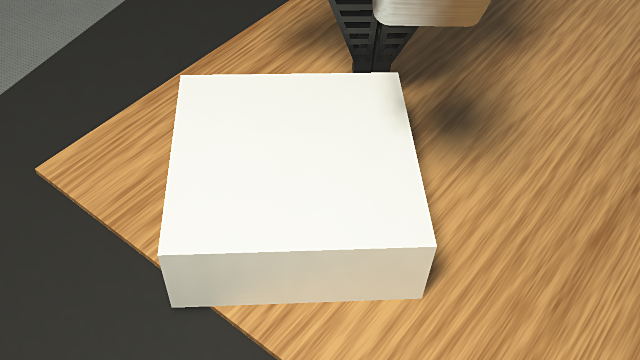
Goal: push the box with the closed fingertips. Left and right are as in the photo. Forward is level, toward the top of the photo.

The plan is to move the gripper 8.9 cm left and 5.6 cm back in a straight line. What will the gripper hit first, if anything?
The box
